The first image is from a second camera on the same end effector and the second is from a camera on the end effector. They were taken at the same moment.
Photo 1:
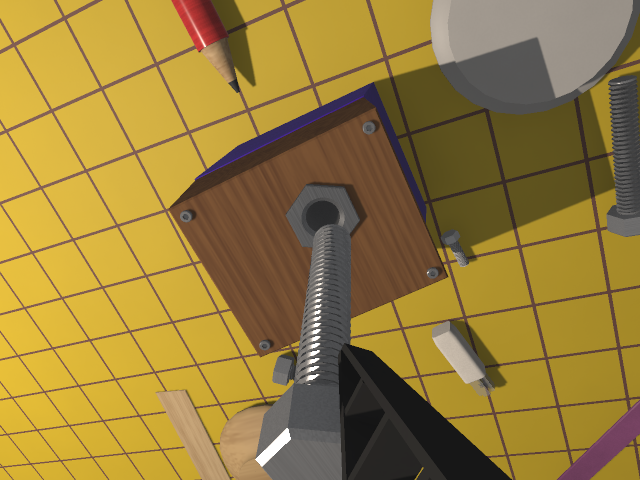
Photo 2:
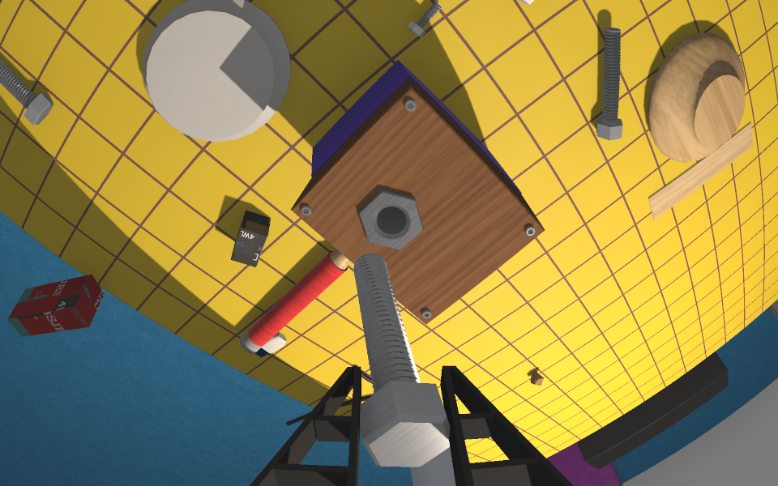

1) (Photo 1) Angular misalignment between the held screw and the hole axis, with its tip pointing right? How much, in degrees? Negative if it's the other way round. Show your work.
Tip at [332, 239]
50 mm back along its center line: [324, 353]
If it were straight, that would be at [341, 320]
The difference has a component of 19.7 px left
At about 4.53 px/mm, that's 19.7 / 4.53 = 4.3 mm
Its tail end leans asin(4.3 / 50) = 5° that way, so its tip points right
=> 5

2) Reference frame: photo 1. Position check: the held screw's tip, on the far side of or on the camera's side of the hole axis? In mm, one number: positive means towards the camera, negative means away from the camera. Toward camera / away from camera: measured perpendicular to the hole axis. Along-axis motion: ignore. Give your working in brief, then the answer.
Photo 1: tip at [332, 239], hole at [323, 218]
Photo 2: tip at [369, 266], hole at [391, 222]
Let g be the gap along the axis, d the offset away from photo 1's camera, and s the offset to the right in photo 1
s ≈ 2.7 mm
In photo 1 it looks 6.8 mm out along the axis: 0.31 g + 0.95 d - 0.02 s = 6.8
In photo 2 it looks 16.6 mm out along the axis: 0.41 g - 0.45 d - 0.8 s = 16.6
Solving: g = 39.5 mm, d = -5.7 mm
=> 5.7

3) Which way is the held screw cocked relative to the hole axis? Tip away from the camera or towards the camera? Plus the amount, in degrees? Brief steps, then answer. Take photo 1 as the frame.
If it were straight, the held screw would be seen about 21° from end-on
It's seen about 31° from end-on
Its tail end leans 31 - 21 = 10° away from the camera, so its tip points towards the camera
=> towards, 10°
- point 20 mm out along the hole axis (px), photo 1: [324, 235]
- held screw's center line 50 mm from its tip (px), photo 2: [390, 359]
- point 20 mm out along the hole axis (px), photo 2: [389, 242]
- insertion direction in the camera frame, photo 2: [0.04, -0.45, 0.89]
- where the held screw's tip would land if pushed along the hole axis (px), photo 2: [377, 221]
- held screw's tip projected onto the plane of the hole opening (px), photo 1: [328, 203]
